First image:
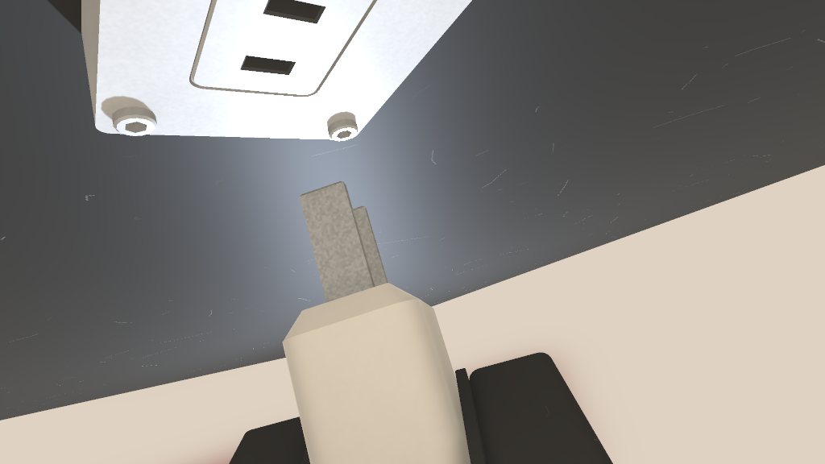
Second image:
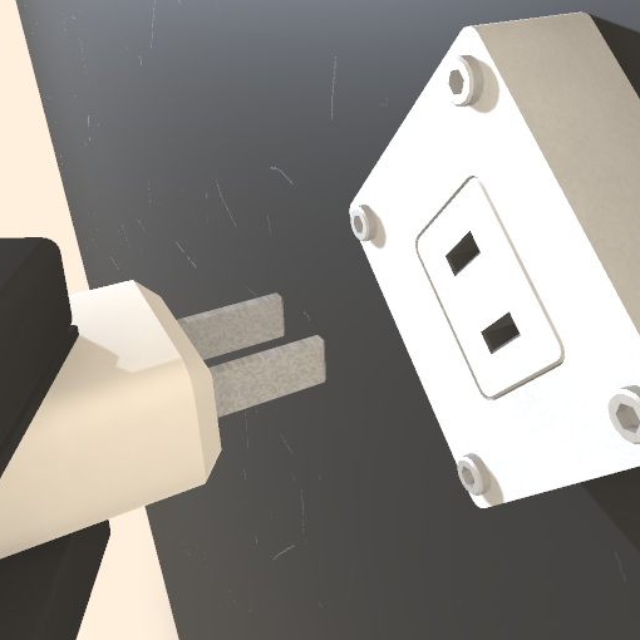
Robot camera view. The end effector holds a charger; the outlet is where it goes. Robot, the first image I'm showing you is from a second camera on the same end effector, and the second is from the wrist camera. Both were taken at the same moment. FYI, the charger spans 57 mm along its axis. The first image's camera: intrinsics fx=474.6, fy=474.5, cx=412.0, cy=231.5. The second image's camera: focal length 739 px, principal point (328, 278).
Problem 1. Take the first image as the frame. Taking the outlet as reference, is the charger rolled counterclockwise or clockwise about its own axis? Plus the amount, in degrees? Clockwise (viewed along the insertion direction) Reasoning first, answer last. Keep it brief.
Across its tip, its midline runs from (315, 207) to (355, 194)
Matched to the outlet, that would run from (316, 202) to (353, 200)
So it's rolled about 41° counterclockwise
Answer: 41° counterclockwise
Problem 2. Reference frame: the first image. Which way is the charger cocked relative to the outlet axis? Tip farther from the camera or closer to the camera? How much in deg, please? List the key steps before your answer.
If it were straight, the charger would be seen about 70° from end-on
It's seen about 70° from end-on
Its rear end leans 70 - 70 = 0°
Answer: 0°
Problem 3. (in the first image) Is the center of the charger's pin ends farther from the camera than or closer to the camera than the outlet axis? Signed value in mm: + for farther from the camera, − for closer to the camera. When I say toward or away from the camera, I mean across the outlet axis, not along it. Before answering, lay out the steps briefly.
The first image: tip at (335, 201), outlet at (280, 39)
The second image: tip at (302, 334), outlet at (480, 293)
Let g be the gap along the axis, d the offset away from the first image's camera, and s the offset to the right in the first image
s ≈ 1.6 mm
In the first image it looks 23.0 mm out along the axis: 0.78 g + 0.62 d - 0.01 s = 23.0
In the second image it looks -1.7 mm across the axis (down is positive): -0.74 d + 0.68 s = -1.7
Solving: g = 26.5 mm, d = 3.8 mm
Answer: 3.8
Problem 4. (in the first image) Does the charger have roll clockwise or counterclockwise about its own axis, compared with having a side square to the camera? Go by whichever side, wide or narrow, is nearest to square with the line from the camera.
Counterclockwise
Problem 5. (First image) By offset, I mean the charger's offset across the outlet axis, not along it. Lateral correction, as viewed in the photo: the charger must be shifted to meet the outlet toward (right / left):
Left
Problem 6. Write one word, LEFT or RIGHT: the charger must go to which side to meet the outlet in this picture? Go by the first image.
LEFT
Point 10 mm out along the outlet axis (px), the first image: (295, 95)
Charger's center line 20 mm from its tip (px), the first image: (371, 332)
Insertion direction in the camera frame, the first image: [-0.29, -0.93, 0.24]
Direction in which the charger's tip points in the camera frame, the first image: [-0.29, -0.93, 0.24]
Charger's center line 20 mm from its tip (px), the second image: (155, 378)
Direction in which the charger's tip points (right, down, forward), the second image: [0.89, -0.24, 0.39]
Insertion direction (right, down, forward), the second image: [0.89, -0.24, 0.40]
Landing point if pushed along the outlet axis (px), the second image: (463, 286)
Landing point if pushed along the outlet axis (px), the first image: (294, 52)
